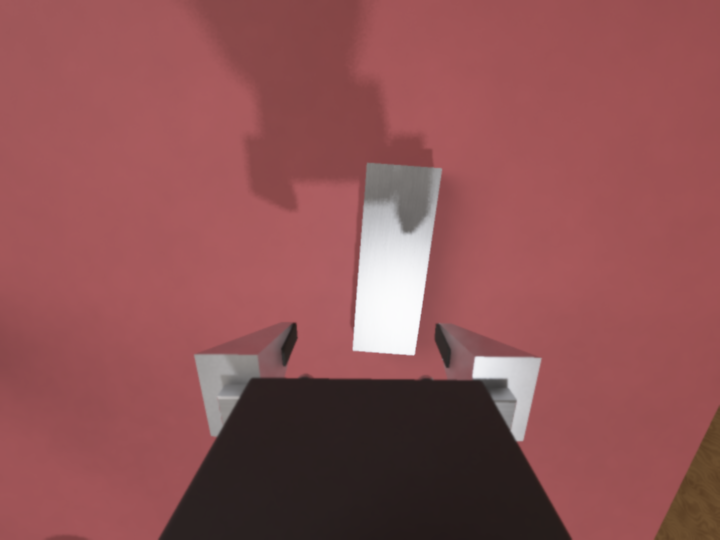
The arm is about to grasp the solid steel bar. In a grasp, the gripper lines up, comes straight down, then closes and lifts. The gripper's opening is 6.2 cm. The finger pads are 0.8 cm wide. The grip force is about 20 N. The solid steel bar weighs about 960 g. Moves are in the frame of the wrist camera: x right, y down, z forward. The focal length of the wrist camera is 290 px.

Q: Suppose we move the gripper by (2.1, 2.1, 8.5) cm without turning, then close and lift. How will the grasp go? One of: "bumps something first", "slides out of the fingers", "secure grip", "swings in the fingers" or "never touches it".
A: swings in the fingers
